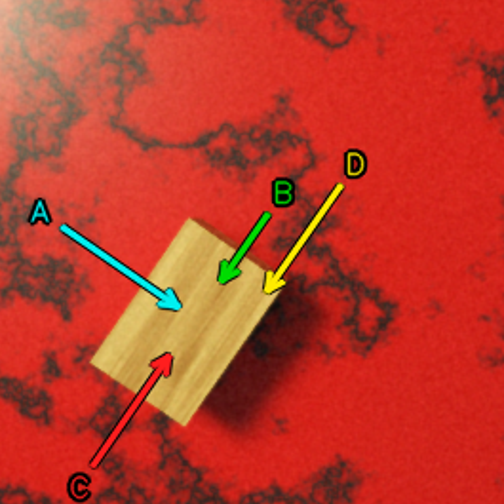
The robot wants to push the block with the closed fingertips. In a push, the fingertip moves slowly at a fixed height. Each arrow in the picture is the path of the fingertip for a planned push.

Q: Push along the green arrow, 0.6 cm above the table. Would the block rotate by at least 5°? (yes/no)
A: no
